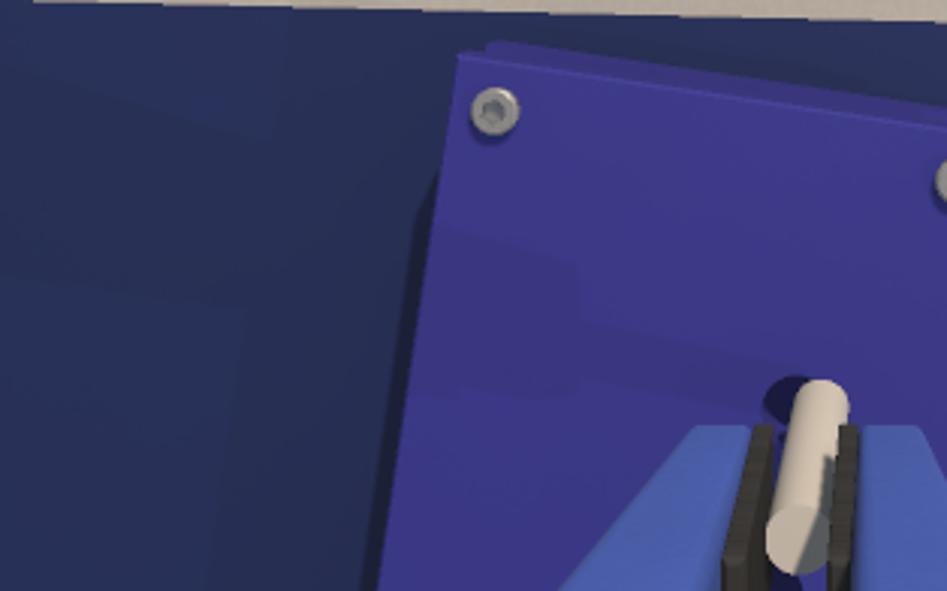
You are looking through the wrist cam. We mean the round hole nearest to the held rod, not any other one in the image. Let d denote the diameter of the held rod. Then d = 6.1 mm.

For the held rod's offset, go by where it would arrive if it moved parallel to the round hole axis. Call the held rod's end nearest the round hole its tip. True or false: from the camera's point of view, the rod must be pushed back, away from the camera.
True

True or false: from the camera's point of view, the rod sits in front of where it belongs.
True

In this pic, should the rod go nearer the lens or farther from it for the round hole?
Farther

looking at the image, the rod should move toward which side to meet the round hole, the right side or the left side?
the left side

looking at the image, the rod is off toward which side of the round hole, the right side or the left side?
the right side

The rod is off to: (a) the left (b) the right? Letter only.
b
